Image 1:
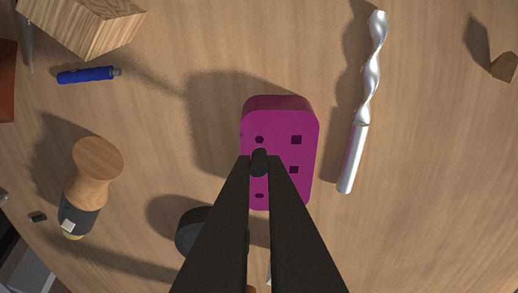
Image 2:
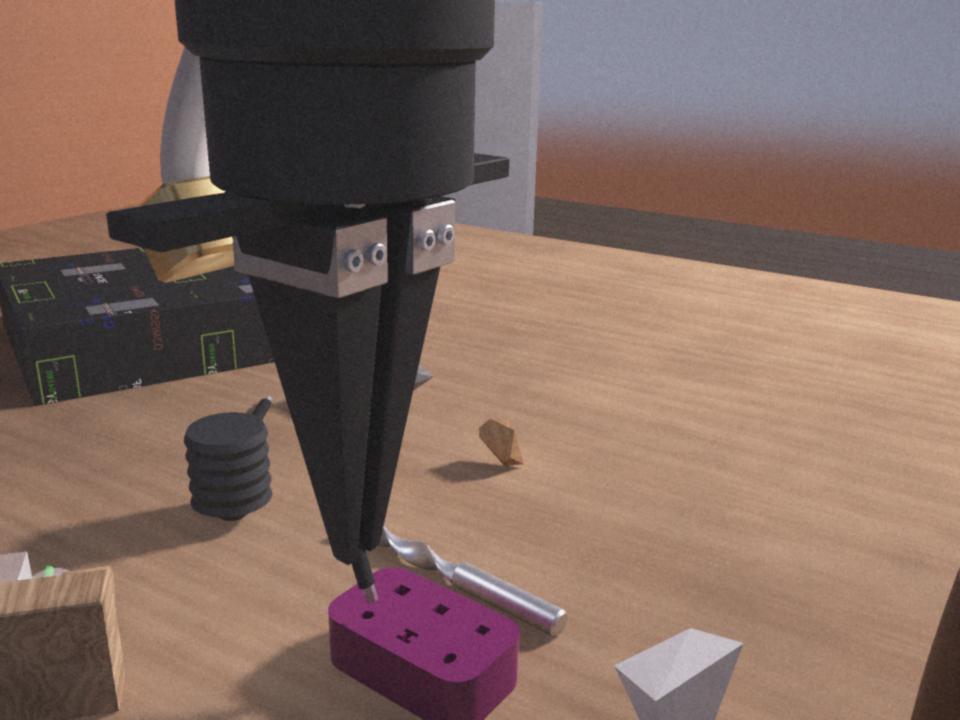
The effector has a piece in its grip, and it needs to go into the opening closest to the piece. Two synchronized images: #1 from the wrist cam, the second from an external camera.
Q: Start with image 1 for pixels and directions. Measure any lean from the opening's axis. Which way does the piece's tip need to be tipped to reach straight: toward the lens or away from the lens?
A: Toward the lens, by 20°.
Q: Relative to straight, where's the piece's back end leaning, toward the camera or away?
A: It's leaning toward the camera.
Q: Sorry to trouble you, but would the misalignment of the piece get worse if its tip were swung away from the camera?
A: Yes
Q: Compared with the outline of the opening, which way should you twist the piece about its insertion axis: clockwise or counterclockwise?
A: Twist it clockwise.
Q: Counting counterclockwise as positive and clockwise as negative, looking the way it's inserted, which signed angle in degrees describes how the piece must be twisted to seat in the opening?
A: -23°
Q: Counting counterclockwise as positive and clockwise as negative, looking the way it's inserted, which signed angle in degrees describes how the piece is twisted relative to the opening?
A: 23°
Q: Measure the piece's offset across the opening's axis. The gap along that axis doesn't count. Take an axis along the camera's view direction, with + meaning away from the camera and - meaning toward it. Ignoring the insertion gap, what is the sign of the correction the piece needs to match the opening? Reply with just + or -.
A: -
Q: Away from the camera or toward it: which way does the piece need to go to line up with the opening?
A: toward
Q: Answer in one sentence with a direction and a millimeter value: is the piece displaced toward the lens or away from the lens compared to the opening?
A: It is displaced 1.9 mm away from the lens.
